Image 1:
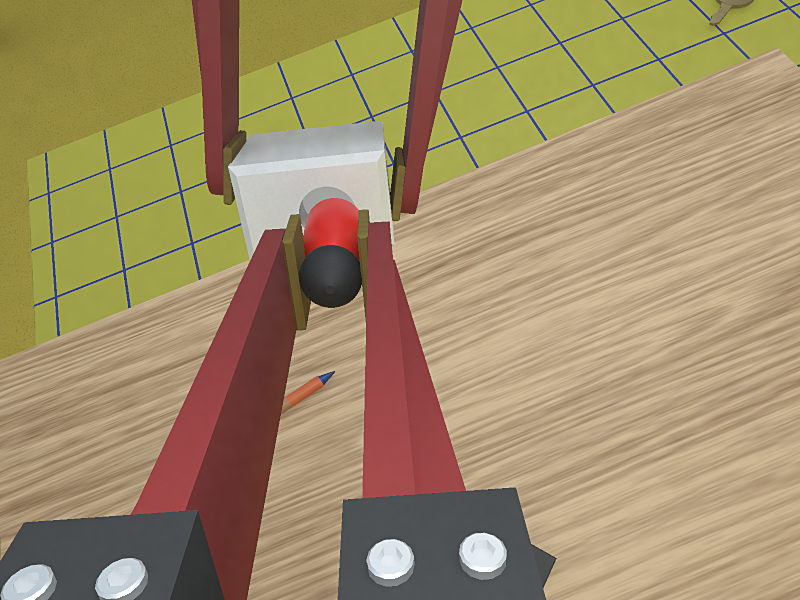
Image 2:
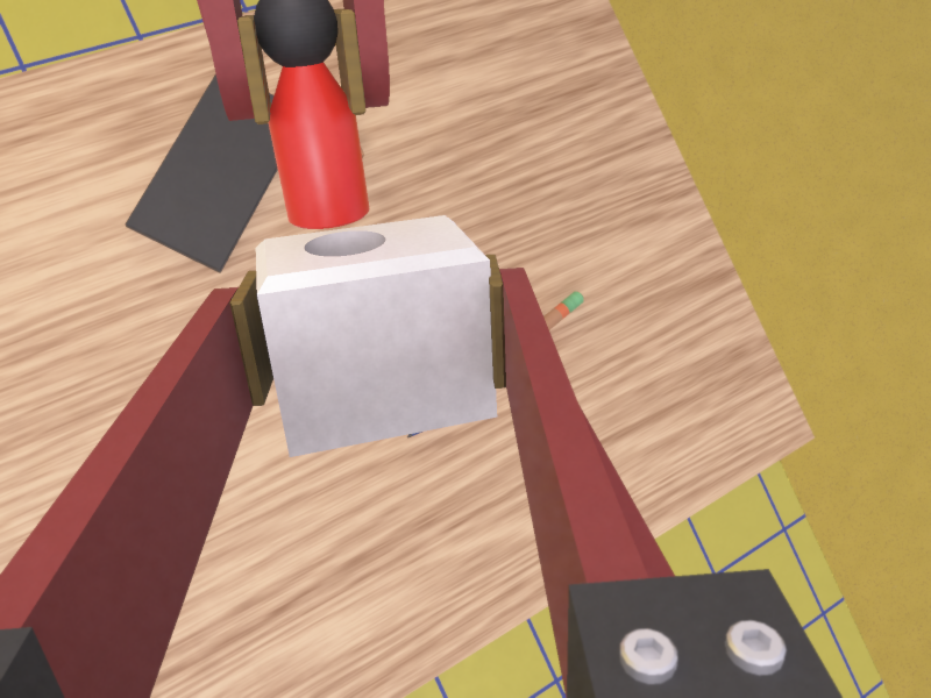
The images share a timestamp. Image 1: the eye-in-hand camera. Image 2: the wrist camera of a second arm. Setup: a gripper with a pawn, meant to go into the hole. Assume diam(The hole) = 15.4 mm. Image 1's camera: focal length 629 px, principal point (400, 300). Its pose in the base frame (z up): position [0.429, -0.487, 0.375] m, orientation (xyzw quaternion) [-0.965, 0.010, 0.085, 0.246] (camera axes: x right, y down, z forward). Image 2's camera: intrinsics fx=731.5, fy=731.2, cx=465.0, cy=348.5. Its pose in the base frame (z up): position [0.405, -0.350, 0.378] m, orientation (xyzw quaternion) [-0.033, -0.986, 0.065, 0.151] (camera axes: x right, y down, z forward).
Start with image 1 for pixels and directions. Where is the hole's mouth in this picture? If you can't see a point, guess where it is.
(327, 214)

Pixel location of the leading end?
(335, 225)

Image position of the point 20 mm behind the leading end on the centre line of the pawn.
(333, 254)

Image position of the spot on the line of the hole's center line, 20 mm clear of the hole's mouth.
(322, 244)

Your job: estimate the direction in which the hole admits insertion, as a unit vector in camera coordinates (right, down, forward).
[-0.04, -0.48, 0.88]

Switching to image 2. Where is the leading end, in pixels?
(329, 216)

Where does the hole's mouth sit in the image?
(345, 243)

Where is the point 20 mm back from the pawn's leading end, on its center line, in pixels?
(310, 105)

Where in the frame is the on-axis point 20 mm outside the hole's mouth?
(330, 134)

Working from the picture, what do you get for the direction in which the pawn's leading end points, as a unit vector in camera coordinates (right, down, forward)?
[0.08, 0.87, 0.48]

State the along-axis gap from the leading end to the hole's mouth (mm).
5

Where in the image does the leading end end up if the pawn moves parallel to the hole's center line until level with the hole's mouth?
(333, 242)

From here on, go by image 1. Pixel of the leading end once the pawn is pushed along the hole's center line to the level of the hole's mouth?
(336, 218)

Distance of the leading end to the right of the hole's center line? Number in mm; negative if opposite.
+2

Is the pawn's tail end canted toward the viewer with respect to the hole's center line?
yes

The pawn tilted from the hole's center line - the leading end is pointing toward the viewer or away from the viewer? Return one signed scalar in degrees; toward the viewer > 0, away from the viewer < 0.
-3

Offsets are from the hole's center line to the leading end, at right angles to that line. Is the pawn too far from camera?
Yes

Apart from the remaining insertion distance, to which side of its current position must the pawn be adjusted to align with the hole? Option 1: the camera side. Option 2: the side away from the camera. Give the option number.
1

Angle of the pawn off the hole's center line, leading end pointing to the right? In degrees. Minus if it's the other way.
-1
